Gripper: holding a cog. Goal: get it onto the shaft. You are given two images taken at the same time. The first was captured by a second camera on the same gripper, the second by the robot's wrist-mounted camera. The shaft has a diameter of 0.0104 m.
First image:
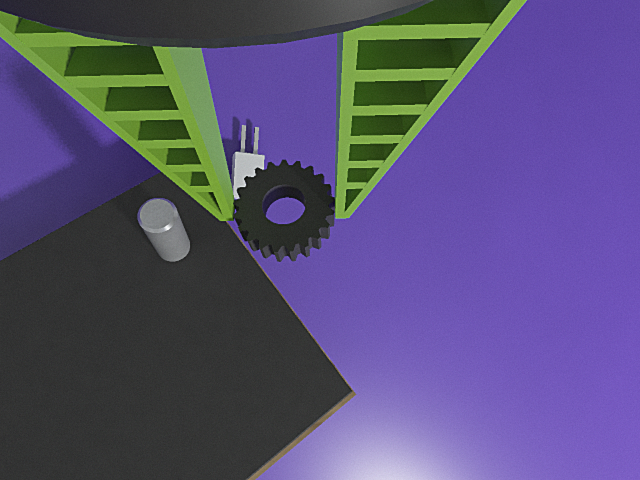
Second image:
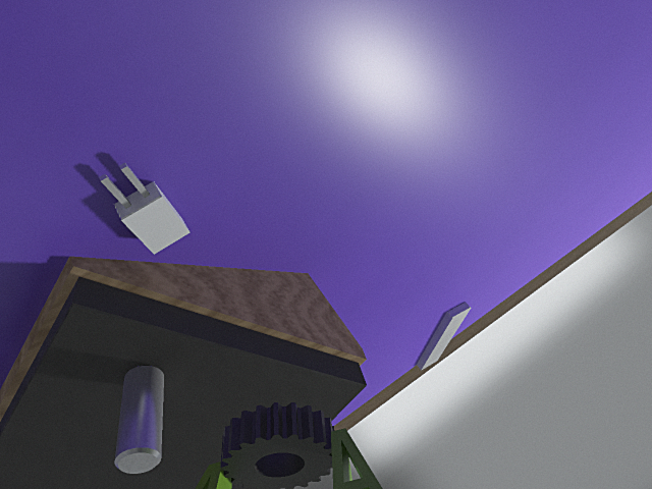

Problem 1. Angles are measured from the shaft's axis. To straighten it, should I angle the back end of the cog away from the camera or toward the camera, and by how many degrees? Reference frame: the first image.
Toward the camera, 2 degrees
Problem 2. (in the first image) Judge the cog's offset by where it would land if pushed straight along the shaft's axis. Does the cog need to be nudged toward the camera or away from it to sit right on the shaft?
Away from it
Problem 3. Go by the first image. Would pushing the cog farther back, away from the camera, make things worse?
No
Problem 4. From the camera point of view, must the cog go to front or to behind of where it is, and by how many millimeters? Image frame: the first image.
To behind, 9.7 mm
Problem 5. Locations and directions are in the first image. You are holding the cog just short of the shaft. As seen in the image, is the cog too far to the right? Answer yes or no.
Yes
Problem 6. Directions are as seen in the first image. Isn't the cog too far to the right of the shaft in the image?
Yes
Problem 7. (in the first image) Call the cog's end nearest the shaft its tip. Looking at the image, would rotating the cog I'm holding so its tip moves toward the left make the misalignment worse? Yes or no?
No
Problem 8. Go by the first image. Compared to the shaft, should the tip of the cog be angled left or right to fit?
Left.
